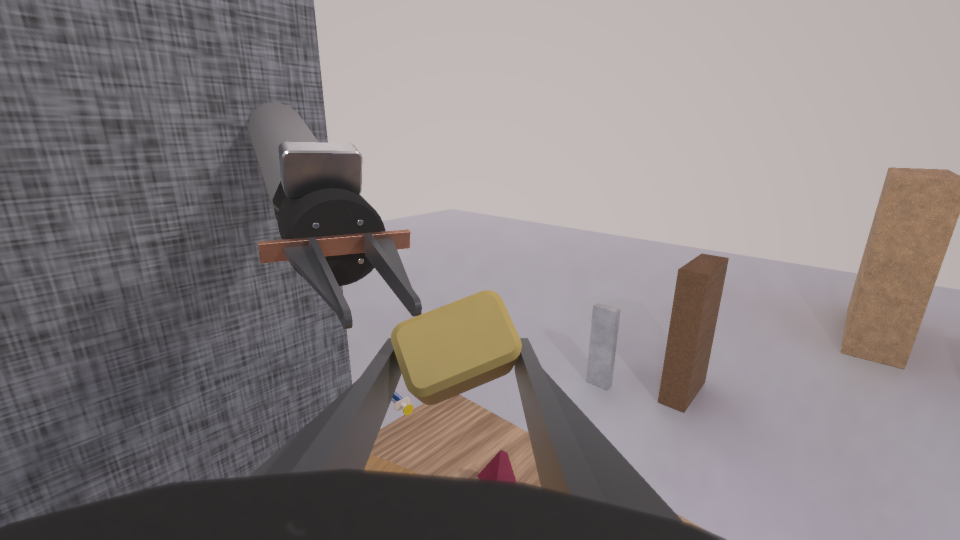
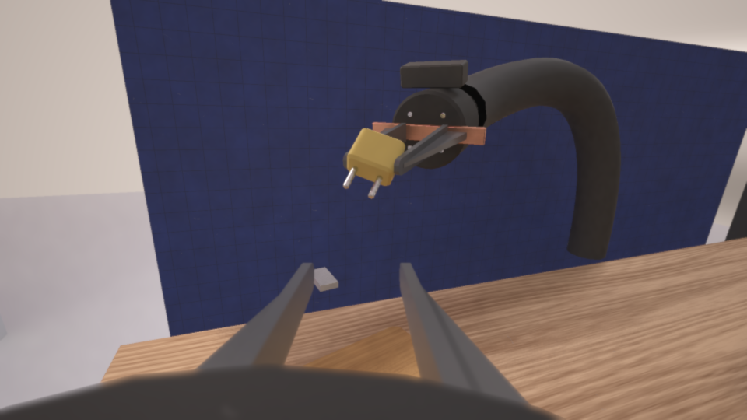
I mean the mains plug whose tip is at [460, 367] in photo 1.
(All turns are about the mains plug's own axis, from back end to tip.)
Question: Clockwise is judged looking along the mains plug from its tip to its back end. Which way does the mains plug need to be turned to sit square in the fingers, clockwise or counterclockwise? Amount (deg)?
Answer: counterclockwise, 22.1 deg
